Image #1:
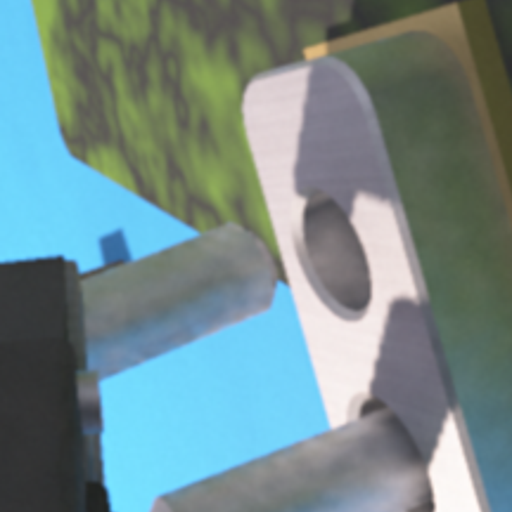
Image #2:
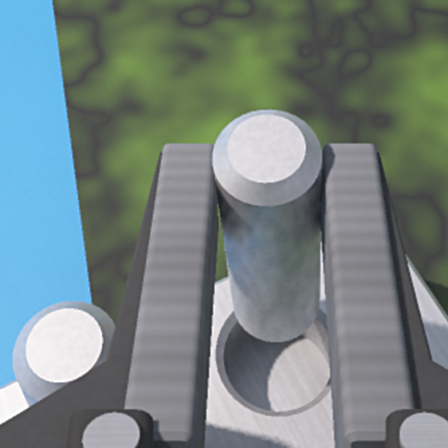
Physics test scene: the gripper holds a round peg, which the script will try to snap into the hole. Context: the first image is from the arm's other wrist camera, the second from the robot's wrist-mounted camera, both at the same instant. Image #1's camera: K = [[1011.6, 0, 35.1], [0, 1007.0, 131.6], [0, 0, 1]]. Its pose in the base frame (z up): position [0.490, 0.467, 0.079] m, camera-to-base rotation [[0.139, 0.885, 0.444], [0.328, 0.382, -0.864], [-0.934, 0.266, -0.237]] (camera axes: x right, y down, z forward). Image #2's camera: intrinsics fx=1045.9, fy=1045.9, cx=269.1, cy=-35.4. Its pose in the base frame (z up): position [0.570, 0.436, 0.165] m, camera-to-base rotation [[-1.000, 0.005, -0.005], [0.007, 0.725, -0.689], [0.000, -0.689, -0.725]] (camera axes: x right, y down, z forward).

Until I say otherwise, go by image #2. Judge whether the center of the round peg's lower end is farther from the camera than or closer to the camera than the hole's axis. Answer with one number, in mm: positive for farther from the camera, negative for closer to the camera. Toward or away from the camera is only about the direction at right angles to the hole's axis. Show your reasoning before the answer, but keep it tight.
Image #2: leading end at (276, 303), hole at (278, 352)
Image #1: leading end at (258, 262), hole at (328, 254)
Let g be the gap along the axis, d the offset away from image #2's camera, and s the offset to the right in image #2
s ≈ -0.4 mm
In image #2 it looks 6.4 mm out along the axis: 0.39 g + 0.92 d = 6.4
In image #1 it looks 8.7 mm out along the axis: 0.89 g + 0.34 d - 0.3 s = 8.7
Solving: g = 8.3 mm, d = 3.4 mm
Final answer: +3.4
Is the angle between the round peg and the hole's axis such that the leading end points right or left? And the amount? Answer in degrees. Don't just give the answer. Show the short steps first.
Leading end at (276, 303)
30 mm back along its center line: (270, 201)
If it were straight, that would be at (277, 190)
The difference has a component of 7.5 px left
At about 8.36 px/mm, that's 7.5 / 8.36 = 0.9 mm
Its tail end leans asin(0.9 / 30) = 2° that way, so its leading end points right
Final answer: Right, 2 degrees
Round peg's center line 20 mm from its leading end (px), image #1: (121, 317)
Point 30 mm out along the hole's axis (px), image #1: (116, 326)
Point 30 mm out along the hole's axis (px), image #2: (280, 250)
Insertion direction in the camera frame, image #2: [0.00, 0.69, 0.72]
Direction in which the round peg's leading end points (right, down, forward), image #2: [0.03, 0.65, 0.76]
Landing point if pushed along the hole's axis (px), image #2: (276, 329)
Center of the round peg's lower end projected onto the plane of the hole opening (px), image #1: (314, 243)
